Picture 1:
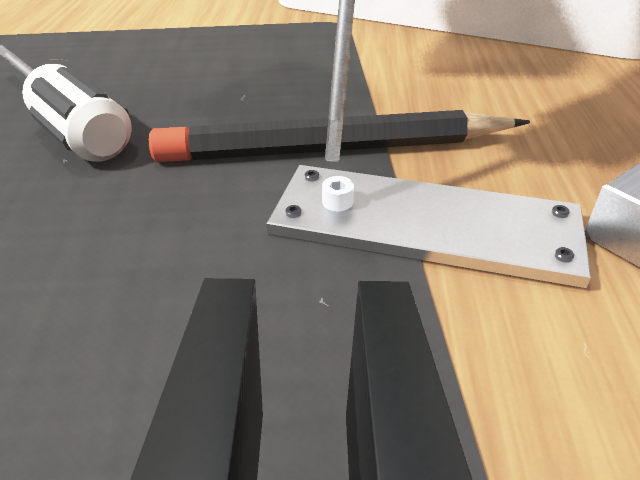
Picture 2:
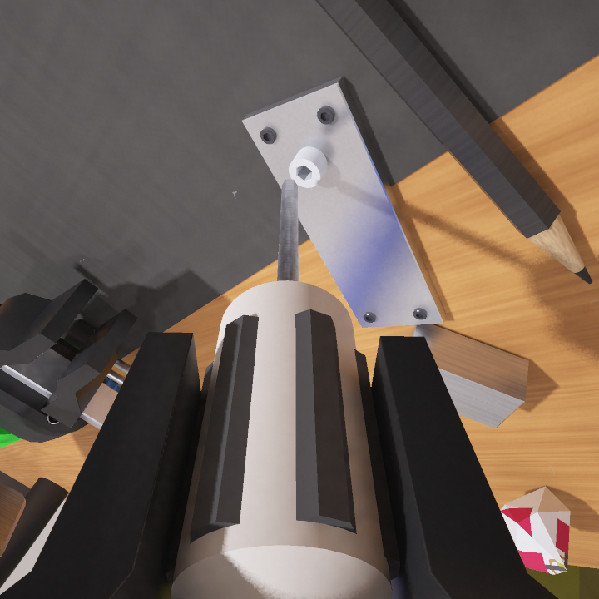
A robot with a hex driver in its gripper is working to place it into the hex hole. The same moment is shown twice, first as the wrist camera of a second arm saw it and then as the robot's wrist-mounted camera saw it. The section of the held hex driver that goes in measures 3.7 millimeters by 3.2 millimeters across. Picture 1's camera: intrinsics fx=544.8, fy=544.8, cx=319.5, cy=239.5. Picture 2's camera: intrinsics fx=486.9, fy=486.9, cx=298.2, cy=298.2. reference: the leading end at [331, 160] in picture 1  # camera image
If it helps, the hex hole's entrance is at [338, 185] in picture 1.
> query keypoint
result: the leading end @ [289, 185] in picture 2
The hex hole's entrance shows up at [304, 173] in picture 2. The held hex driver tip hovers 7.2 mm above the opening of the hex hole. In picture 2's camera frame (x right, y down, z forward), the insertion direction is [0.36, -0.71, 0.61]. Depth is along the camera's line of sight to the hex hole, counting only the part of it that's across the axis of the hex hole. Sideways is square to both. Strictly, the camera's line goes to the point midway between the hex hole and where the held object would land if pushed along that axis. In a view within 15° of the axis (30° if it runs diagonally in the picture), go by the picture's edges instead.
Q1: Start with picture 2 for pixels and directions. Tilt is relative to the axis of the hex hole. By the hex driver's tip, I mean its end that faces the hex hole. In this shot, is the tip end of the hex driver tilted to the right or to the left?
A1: It's tilted to the left.

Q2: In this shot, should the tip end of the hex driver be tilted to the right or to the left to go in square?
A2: It should be tilted to the right.

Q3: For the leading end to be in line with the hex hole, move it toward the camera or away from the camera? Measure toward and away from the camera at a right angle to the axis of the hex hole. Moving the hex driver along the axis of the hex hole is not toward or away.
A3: Away

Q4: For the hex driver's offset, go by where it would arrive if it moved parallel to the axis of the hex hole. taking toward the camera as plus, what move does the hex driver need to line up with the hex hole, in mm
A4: -0.8 mm

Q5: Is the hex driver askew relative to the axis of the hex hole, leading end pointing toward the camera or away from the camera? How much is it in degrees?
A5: Away, 21.2°

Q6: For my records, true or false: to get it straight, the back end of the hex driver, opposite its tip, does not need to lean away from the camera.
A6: False
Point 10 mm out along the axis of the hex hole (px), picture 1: [338, 151]
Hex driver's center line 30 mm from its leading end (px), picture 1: [343, 32]
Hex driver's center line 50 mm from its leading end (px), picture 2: [287, 323]
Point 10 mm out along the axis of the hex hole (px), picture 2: [288, 197]
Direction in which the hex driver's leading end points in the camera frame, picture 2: [-0.01, -0.60, 0.80]
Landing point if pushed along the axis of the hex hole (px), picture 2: [300, 168]
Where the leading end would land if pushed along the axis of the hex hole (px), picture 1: [331, 184]
